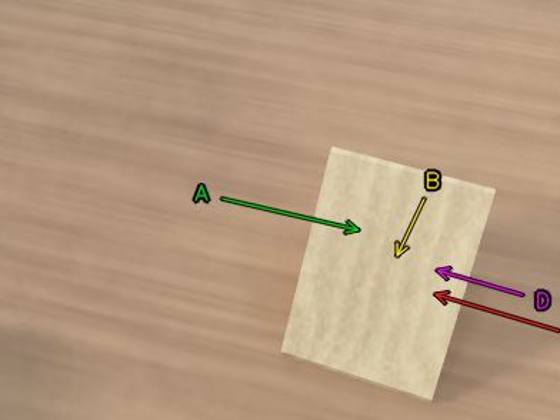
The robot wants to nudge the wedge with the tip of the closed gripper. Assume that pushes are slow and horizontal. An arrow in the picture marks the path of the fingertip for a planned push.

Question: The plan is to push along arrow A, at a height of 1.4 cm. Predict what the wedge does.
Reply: It slides, and turns clockwise by about 20° (seen from above).

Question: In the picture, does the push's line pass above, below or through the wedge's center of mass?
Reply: Above it

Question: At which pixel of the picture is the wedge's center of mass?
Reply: (387, 268)

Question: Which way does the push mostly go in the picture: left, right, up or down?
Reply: right

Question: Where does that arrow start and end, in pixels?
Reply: From (222, 198) to (357, 229)
